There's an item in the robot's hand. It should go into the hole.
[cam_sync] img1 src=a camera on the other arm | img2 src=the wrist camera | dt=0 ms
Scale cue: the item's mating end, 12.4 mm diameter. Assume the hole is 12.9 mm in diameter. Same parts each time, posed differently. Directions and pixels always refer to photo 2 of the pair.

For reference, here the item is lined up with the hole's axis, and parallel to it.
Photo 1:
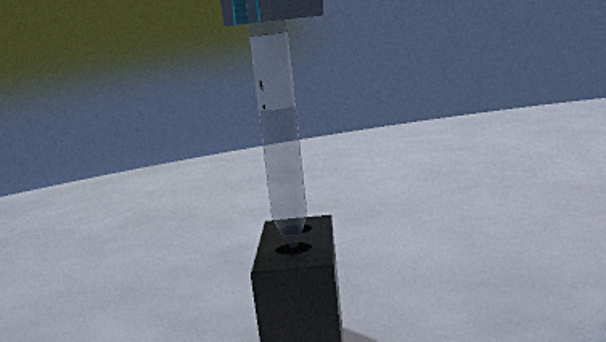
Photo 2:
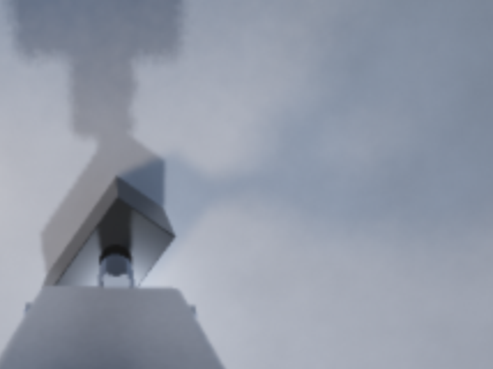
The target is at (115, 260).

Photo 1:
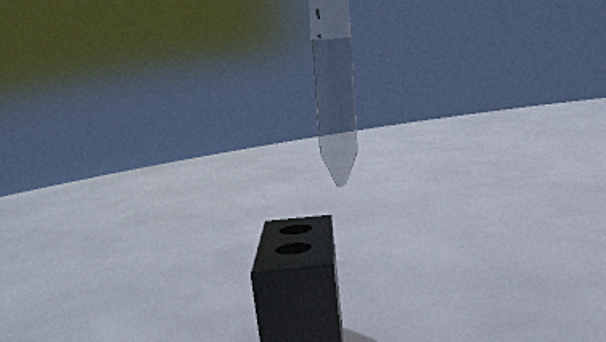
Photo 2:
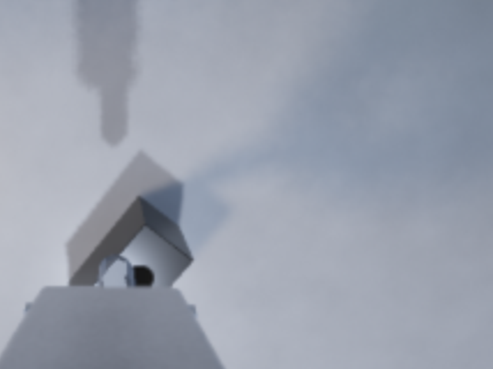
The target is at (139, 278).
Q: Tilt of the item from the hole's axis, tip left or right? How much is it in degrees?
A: 0°
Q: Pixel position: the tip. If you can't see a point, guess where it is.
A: (115, 261)

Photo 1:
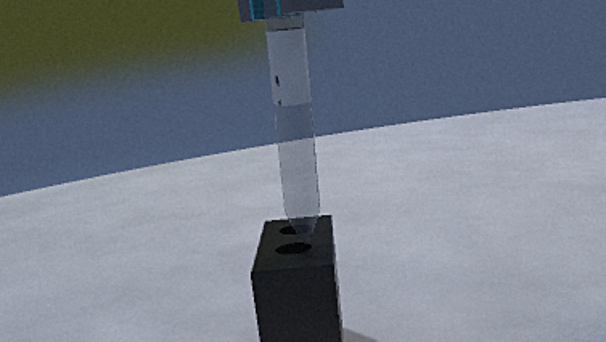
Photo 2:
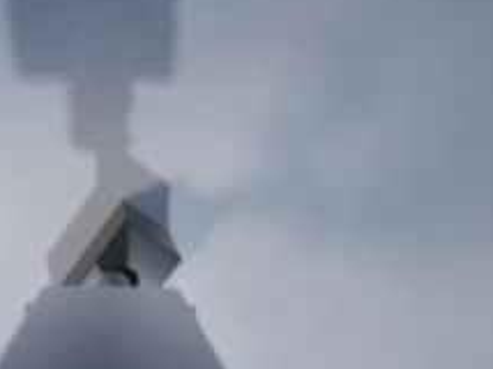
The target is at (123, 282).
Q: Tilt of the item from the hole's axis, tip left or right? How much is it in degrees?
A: Left, 1°
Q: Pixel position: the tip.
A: (112, 279)

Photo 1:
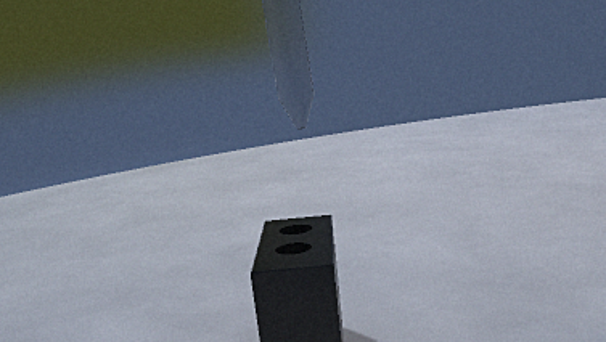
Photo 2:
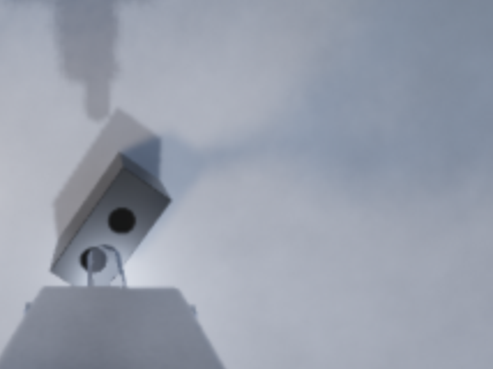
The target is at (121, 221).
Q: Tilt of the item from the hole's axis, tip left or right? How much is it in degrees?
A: Left, 2°
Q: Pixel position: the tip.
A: (102, 250)
